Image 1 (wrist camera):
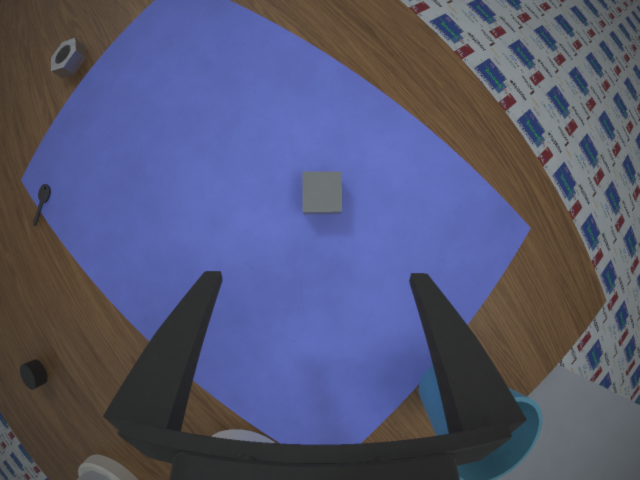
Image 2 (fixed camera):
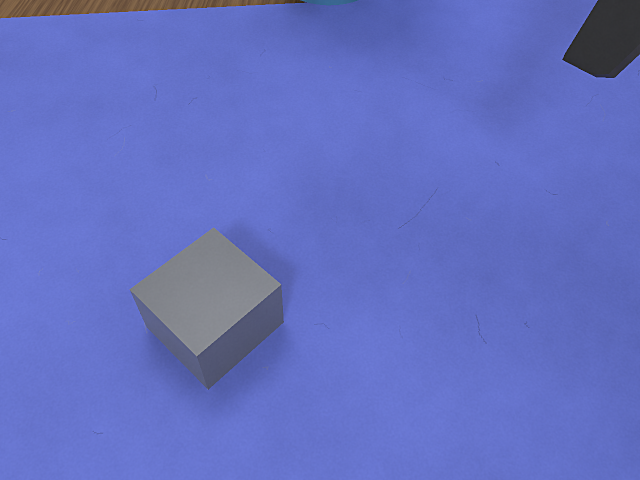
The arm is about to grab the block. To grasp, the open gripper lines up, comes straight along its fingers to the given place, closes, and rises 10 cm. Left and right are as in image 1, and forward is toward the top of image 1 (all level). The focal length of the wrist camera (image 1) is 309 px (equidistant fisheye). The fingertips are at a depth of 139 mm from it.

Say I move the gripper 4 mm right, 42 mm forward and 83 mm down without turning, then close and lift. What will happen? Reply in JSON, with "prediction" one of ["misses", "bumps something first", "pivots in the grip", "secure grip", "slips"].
{"prediction": "secure grip"}

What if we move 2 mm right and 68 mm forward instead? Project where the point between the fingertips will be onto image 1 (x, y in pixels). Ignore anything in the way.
[321, 131]

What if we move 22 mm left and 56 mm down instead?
[281, 267]
